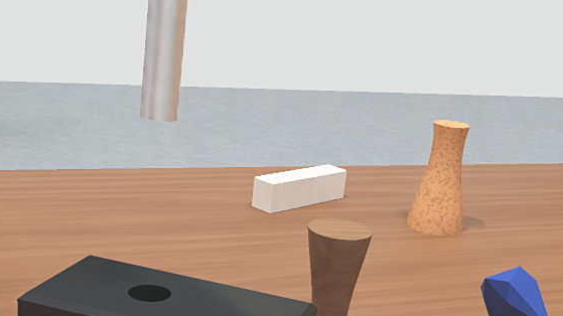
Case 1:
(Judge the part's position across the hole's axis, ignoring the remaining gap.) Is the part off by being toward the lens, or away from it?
Away from the lens, 2.8 mm.

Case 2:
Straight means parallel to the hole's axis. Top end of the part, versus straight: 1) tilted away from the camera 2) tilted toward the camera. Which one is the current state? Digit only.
1

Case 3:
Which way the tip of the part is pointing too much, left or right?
It points too much to the left.

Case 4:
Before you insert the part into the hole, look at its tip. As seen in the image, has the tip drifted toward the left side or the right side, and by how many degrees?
The left side, 2.0 degrees
